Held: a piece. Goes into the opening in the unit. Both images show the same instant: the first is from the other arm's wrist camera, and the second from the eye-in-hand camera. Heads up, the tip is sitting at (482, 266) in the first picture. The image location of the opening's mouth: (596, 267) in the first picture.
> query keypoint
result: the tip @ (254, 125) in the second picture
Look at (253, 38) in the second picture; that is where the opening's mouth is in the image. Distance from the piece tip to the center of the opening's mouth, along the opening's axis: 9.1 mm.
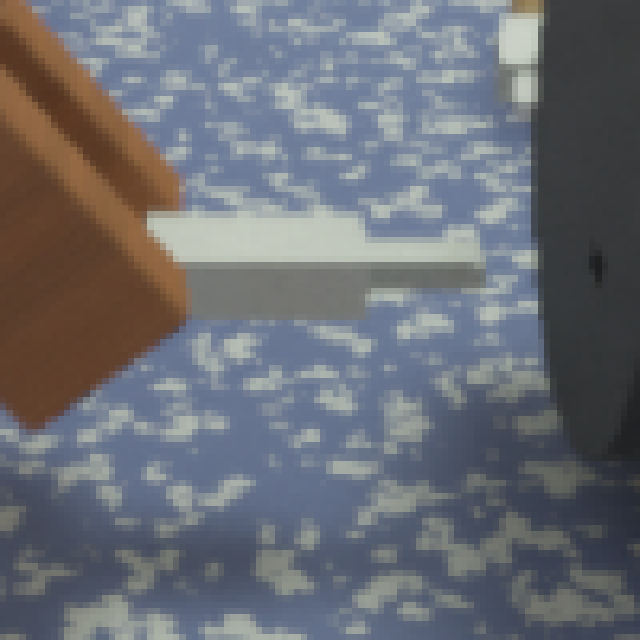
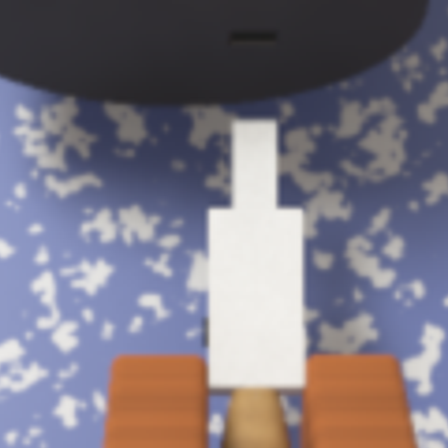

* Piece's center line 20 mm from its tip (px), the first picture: (232, 265)
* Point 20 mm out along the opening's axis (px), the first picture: (345, 265)
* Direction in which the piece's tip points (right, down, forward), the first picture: [1.00, 0.00, -0.04]
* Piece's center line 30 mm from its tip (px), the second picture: (255, 422)
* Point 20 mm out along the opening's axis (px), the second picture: (254, 231)
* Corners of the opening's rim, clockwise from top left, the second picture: (231, 32), (276, 32), (275, 43), (230, 43)
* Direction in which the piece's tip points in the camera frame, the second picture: [0.00, -0.99, 0.17]
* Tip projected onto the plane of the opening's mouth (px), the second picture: (253, 38)
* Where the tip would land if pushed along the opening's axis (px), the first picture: (596, 267)
